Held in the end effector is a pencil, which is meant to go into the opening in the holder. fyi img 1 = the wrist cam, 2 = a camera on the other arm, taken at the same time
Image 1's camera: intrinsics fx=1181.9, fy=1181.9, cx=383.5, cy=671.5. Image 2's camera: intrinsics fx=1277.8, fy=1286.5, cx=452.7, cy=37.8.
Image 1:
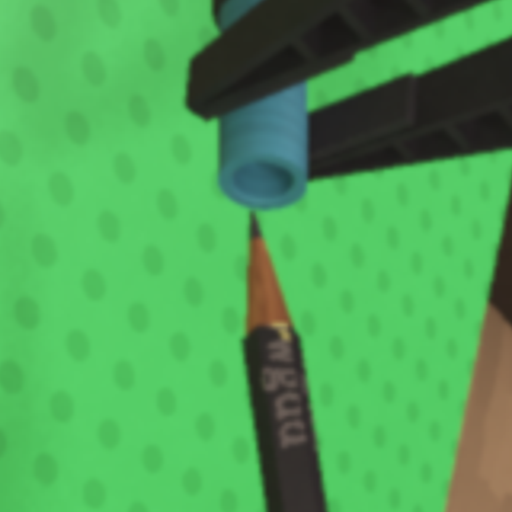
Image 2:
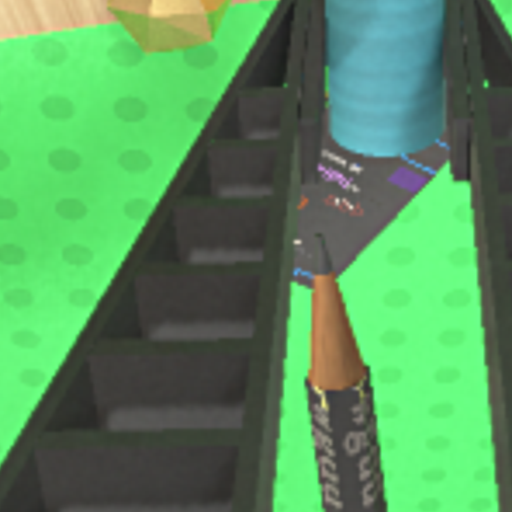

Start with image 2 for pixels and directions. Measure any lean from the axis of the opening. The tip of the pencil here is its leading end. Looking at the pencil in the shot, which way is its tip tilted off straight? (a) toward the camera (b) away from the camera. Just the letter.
b

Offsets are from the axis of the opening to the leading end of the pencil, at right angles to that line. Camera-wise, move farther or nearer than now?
Farther

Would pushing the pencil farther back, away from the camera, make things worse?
No

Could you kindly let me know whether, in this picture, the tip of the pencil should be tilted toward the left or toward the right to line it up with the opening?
The tip should be tilted toward the right.

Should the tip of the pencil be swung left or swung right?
It should be swung right.

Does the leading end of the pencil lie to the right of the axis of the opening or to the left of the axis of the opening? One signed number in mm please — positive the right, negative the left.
-11
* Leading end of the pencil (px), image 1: (252, 213)
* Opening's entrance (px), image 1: (263, 183)
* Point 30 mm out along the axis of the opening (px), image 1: (263, 327)
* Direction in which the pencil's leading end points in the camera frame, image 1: [-0.16, -0.97, 0.21]
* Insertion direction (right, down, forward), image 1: [-0.02, -0.97, 0.22]
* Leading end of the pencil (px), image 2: (318, 234)
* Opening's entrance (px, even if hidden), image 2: (387, 127)
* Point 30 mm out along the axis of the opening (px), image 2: (391, 291)
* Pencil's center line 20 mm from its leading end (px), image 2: (334, 349)
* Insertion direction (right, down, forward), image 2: [0.00, -0.90, -0.43]
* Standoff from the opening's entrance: 15 mm
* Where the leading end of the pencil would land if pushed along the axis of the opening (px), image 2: (314, 150)
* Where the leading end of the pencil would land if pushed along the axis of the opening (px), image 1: (252, 140)
